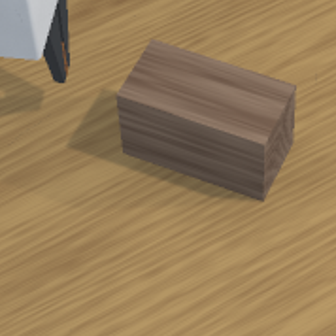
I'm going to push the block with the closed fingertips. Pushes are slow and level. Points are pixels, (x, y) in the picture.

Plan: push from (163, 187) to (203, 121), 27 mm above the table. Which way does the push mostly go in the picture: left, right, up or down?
up

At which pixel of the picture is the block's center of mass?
(207, 120)

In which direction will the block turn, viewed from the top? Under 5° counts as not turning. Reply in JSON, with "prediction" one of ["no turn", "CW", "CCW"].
{"prediction": "no turn"}
